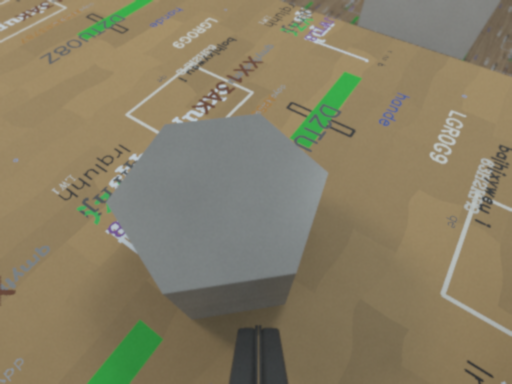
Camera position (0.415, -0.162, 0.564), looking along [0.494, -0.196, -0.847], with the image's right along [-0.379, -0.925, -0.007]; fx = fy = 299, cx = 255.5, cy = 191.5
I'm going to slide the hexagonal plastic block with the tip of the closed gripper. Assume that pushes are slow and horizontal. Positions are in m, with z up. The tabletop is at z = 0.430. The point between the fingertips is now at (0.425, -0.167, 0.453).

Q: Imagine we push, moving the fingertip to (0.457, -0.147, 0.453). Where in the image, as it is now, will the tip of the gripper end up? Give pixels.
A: (176, 274)

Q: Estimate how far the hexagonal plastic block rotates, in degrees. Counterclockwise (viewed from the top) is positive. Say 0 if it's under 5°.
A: -23

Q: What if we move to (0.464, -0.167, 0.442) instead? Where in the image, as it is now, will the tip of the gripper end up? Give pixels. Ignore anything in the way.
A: (223, 249)
